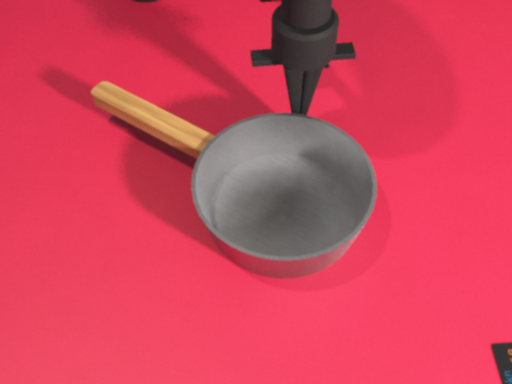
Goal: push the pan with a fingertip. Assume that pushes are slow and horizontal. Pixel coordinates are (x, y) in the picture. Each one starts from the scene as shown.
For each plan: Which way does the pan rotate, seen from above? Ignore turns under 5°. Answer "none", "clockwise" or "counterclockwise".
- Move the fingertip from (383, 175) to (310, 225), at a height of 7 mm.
clockwise
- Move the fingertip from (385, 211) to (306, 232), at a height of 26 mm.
clockwise
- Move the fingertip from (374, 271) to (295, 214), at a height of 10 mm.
none
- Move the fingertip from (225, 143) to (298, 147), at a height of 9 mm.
clockwise
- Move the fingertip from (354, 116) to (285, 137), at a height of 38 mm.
counterclockwise
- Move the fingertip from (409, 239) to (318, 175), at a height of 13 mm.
counterclockwise
